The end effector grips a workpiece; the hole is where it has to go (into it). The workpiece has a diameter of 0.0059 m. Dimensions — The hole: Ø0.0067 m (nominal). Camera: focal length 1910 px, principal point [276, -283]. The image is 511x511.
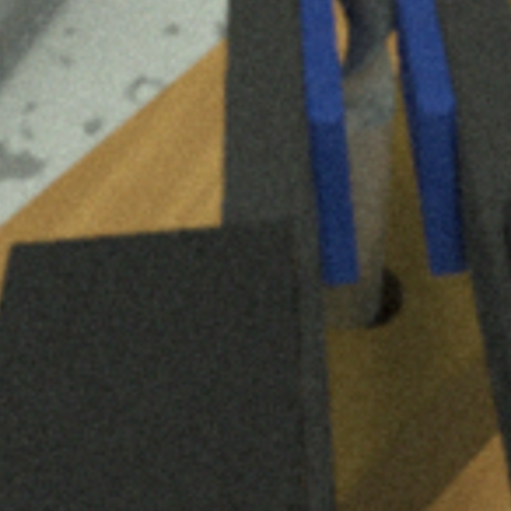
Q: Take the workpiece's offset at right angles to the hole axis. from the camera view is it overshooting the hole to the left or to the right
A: to the left
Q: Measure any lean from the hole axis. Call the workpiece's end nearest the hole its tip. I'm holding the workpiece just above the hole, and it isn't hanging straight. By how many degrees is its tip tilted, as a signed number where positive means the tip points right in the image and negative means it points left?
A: -3.5°
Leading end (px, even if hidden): [346, 304]
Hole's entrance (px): [369, 295]
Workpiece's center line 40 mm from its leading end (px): [362, 42]
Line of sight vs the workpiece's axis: 29.4°
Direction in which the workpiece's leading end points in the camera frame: [-0.01, 0.72, 0.69]
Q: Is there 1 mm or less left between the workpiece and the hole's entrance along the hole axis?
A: Yes
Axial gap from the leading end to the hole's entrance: 0 mm
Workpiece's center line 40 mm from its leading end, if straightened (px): [331, 44]
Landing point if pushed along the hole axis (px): [346, 305]
